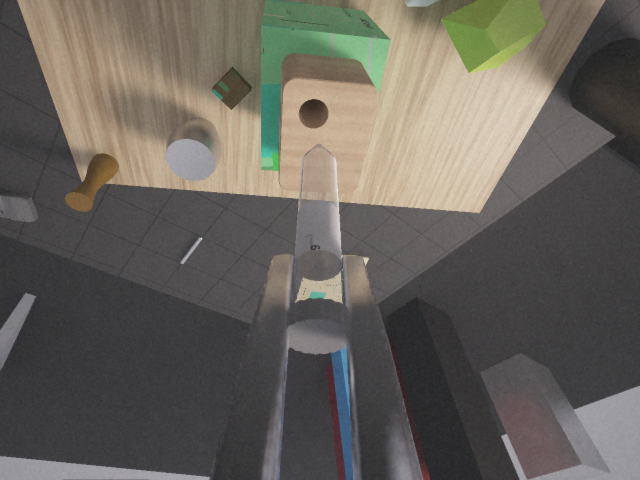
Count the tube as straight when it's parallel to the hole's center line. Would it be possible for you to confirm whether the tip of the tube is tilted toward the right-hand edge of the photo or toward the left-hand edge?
It is tilted toward the right-hand edge.
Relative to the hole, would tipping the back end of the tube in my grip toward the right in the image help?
Yes
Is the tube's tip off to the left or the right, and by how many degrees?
The right, 5°
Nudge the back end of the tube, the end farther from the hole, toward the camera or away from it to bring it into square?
Toward the camera
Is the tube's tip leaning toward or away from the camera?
It's leaning toward the camera.
